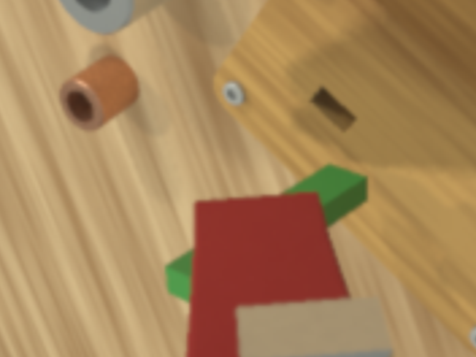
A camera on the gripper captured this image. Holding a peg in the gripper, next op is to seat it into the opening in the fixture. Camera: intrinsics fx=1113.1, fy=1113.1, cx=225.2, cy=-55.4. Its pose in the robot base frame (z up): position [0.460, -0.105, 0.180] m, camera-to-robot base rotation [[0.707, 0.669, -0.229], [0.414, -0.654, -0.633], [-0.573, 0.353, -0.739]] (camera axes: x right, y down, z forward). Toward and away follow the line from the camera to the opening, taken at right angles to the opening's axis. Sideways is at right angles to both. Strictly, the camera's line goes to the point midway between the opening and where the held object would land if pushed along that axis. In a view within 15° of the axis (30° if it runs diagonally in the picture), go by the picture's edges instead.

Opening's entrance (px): [332, 110]
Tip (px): [348, 181]
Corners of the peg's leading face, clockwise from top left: [329, 163], [367, 176], [368, 200], [330, 186]
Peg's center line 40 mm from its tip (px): [190, 284]
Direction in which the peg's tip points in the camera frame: [0.68, -0.25, 0.69]
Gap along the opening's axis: 7 mm
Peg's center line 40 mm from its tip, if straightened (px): [219, 315]
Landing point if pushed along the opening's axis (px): [368, 161]
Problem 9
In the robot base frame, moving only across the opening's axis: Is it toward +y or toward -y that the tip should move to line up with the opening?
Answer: +y
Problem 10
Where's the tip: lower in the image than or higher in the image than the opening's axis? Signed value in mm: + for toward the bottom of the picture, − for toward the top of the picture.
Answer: 11
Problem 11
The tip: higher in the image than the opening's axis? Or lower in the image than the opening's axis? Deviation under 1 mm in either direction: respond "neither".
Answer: Lower
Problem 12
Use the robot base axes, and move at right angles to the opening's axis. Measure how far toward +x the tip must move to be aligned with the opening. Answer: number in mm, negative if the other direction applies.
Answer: -11
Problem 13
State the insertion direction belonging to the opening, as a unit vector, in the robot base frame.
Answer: [0.00, 0.00, -1.00]
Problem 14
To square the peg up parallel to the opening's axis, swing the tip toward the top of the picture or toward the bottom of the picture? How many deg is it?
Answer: Up, 9°
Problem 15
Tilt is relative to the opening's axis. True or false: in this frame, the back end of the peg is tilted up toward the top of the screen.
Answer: True
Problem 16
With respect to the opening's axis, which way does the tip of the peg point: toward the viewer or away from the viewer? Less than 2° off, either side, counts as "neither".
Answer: neither
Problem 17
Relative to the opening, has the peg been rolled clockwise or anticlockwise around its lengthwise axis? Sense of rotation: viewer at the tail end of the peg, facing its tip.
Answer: Anticlockwise
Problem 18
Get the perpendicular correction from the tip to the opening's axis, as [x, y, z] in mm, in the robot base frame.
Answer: [-10.9, 2.9, 0.0]
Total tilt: 9°
